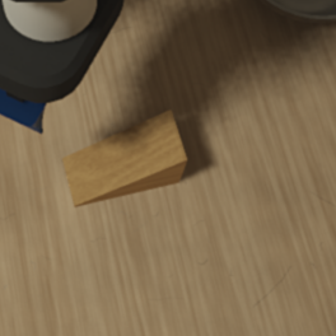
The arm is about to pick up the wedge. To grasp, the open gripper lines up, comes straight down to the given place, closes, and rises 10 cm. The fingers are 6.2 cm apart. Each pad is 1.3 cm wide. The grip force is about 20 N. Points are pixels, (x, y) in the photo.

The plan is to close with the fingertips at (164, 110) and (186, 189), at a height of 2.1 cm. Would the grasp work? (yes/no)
yes
